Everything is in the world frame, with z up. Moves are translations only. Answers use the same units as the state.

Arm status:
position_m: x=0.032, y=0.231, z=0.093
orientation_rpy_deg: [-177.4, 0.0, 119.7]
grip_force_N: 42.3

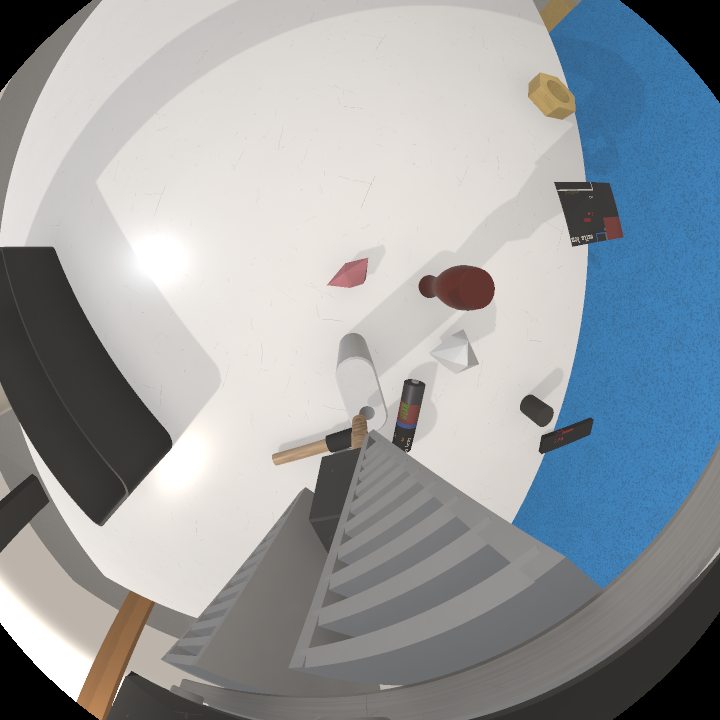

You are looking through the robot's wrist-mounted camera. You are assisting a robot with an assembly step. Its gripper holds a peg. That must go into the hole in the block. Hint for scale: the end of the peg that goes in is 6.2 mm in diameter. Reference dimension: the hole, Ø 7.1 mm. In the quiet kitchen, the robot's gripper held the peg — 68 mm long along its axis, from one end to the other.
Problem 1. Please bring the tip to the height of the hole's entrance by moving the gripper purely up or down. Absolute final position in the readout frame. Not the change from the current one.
x=0.032, y=0.231, z=0.087
